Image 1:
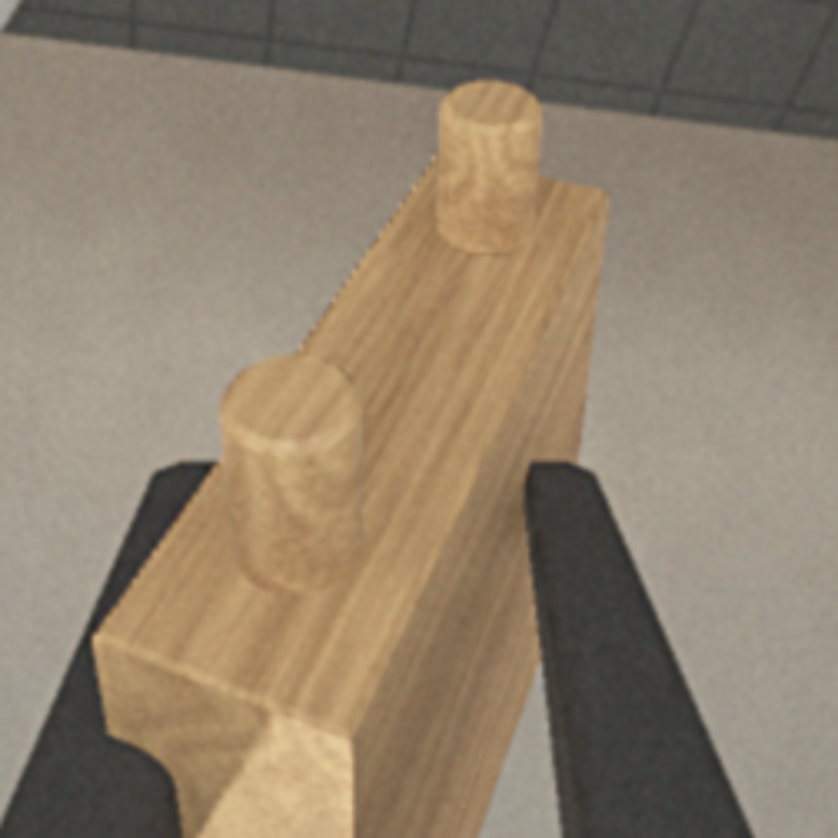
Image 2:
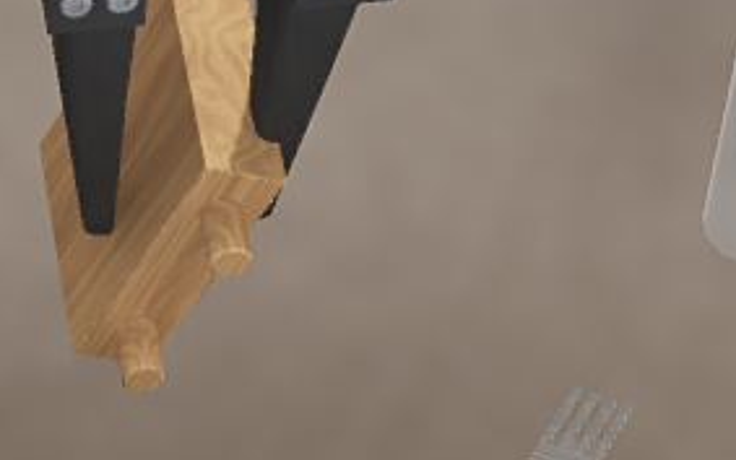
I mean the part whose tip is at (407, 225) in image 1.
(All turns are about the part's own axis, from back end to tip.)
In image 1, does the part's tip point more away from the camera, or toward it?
Toward
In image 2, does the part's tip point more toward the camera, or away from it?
Toward
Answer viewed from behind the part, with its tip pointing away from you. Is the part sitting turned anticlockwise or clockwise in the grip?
Anticlockwise
